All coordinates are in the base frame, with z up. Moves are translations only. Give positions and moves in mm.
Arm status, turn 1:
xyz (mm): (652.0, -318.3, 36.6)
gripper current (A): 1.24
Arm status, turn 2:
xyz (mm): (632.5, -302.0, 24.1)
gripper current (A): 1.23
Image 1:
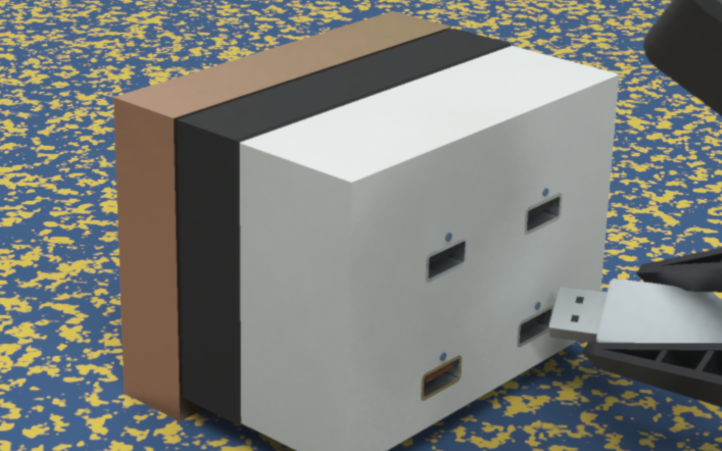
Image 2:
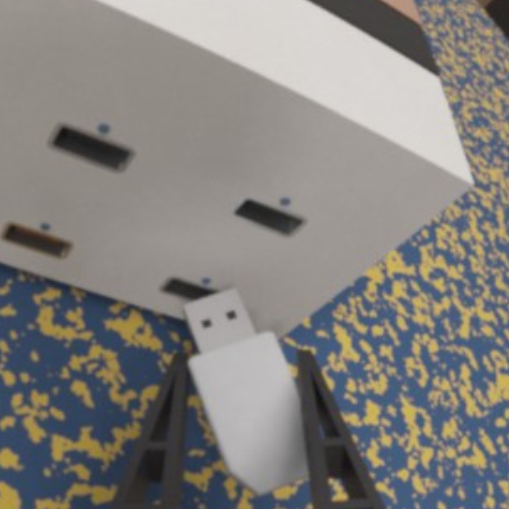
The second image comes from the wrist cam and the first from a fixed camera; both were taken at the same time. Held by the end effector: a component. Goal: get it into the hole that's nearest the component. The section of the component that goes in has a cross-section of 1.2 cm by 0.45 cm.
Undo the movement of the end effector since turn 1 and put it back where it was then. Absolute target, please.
(652.0, -318.3, 36.6)
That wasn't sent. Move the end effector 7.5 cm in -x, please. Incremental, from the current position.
(-75.0, 0.0, 0.0)
